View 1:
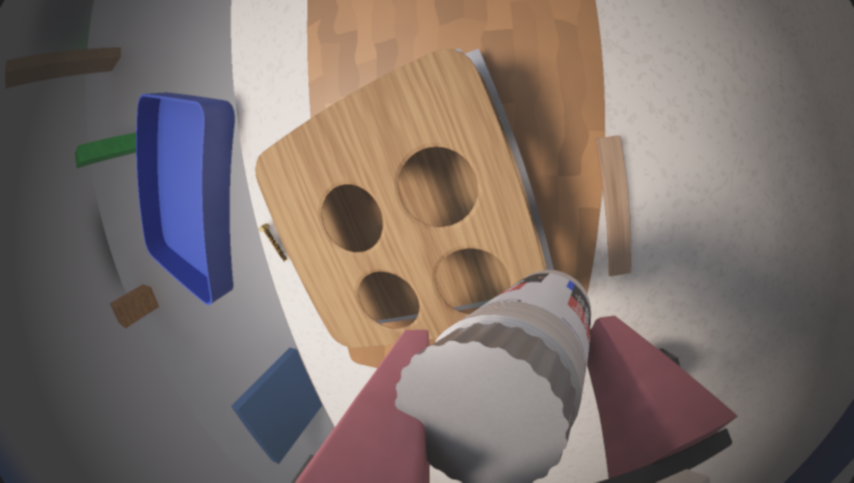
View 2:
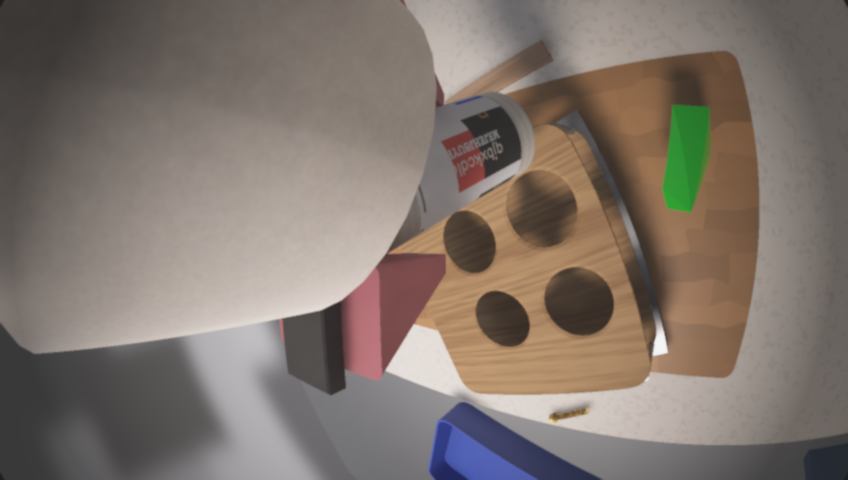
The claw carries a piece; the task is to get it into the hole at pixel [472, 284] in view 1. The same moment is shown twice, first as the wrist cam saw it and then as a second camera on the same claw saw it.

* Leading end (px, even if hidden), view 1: (548, 312)
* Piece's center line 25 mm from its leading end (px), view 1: (538, 330)
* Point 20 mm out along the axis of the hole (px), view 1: (465, 303)
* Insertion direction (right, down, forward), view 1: [0.28, -0.34, 0.90]
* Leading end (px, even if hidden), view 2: (501, 133)
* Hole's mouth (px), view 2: (539, 209)
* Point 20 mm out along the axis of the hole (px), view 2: (523, 216)
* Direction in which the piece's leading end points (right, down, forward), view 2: [0.78, -0.48, 0.39]
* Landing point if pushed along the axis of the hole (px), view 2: (524, 135)
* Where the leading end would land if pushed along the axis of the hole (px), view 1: (545, 286)
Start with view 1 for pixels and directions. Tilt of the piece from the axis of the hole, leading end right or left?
Right
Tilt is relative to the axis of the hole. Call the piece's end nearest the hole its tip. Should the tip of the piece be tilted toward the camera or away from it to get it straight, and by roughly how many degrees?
Toward the camera, 16°
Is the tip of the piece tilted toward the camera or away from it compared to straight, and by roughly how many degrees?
Away from the camera, 16°
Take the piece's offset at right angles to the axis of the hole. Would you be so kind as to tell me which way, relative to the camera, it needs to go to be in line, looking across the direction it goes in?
Away from the camera
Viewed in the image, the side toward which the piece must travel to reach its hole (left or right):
Left
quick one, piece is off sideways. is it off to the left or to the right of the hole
to the right
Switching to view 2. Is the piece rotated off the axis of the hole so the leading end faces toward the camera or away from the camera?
Toward
